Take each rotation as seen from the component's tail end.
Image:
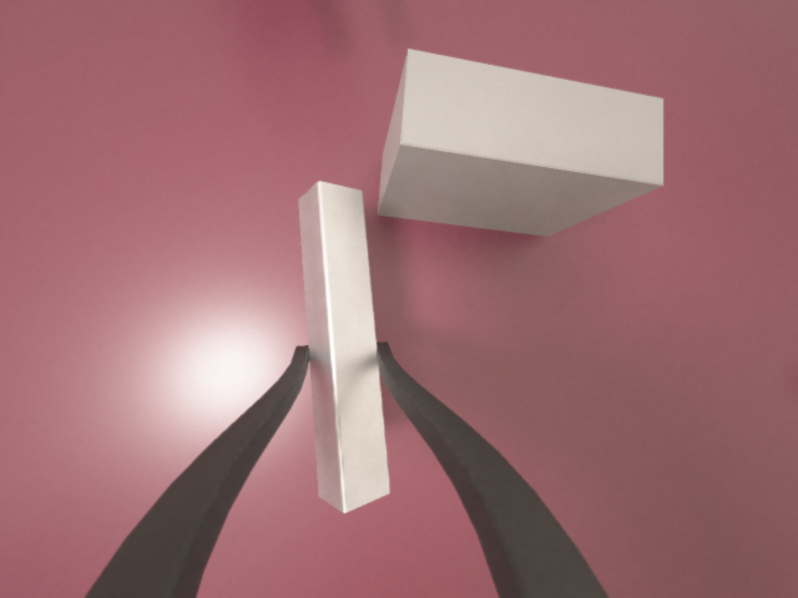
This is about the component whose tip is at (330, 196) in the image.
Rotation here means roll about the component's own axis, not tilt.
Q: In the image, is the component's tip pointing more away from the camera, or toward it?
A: away
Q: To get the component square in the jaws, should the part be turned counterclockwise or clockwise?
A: counterclockwise
